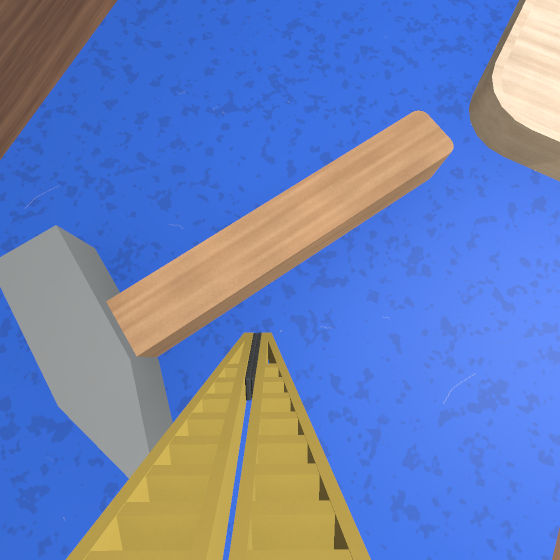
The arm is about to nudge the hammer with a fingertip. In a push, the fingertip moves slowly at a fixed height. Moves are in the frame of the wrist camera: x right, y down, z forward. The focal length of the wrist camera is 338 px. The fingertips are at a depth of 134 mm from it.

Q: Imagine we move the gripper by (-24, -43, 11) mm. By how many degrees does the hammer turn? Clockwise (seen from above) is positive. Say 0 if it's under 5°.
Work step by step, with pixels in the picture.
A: The push goes from (258, 341) to (204, 236).
In the picture, it goes mostly up.
The center of mass is at (112, 331).
The push's line passes right of the center of mass.
Pushing up, right of the center of mass, turns it counterclockwise.
Answer: -30
